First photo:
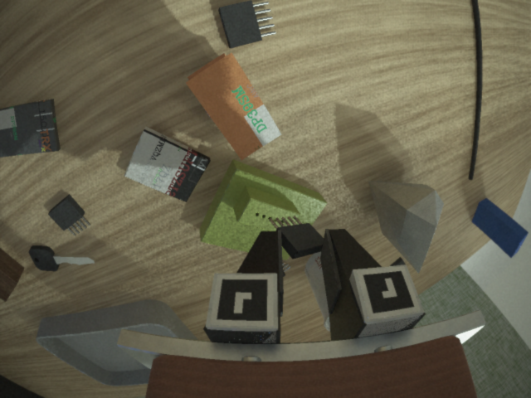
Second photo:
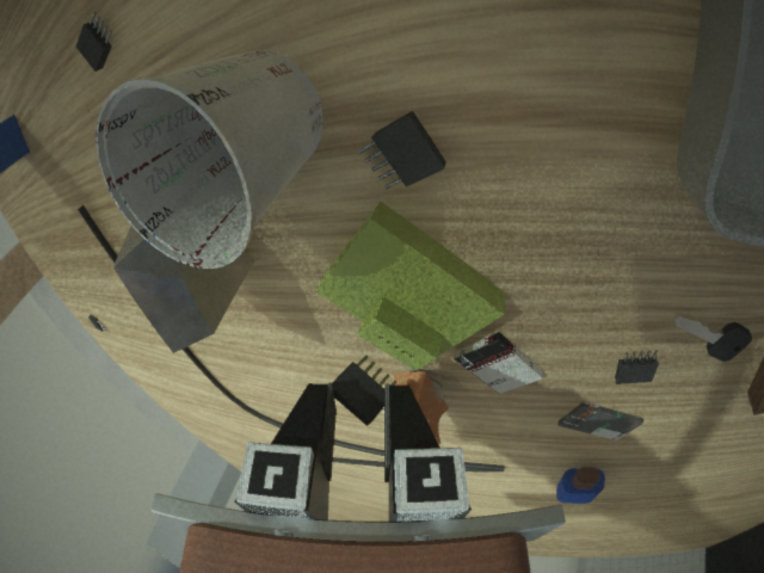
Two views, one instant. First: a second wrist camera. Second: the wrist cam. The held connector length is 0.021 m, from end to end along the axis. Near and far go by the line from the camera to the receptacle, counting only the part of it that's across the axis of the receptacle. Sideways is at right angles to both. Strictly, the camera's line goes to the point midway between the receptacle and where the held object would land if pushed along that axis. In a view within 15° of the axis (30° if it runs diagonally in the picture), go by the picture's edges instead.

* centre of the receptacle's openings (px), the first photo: [269, 218]
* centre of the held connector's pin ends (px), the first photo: [282, 218]
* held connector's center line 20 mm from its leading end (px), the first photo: [310, 250]
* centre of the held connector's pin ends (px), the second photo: [381, 369]
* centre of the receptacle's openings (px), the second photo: [396, 347]
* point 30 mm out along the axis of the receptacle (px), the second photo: [372, 419]
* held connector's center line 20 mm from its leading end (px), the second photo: [349, 405]
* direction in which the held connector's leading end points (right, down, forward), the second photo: [0.52, -0.46, 0.72]
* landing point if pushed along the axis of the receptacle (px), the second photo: [386, 352]
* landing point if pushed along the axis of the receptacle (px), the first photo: [277, 208]
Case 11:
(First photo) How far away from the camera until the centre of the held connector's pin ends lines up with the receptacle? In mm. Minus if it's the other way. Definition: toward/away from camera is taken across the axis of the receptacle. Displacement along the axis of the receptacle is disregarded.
3.4
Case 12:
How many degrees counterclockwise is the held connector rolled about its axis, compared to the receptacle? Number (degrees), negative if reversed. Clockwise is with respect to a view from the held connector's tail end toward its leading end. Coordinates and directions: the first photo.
9
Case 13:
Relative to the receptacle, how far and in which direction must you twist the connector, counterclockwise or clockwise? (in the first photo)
Twist it 9° clockwise.
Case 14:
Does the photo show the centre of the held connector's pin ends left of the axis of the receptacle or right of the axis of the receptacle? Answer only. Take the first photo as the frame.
right
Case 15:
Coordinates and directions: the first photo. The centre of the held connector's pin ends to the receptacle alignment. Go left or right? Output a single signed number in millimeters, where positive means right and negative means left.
-5.2
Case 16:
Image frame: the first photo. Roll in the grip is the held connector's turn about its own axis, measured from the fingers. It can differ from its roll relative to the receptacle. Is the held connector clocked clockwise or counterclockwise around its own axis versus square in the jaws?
clockwise
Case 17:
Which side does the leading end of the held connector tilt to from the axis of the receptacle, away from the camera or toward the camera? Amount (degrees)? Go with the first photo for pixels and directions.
toward, 15 degrees
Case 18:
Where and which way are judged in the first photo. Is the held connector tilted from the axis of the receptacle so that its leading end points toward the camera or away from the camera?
toward
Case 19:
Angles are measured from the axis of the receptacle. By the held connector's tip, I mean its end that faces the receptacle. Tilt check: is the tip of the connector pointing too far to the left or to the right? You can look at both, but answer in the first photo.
left
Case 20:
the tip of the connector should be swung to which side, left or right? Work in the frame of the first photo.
right
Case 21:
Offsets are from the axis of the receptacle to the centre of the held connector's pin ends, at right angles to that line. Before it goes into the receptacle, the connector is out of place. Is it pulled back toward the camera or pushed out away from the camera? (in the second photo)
Pushed out
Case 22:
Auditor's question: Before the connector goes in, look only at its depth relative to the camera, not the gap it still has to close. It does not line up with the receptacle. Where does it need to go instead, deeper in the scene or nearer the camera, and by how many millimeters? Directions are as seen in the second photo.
Nearer the camera, 5.5 mm
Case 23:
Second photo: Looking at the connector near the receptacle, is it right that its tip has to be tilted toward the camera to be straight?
Yes
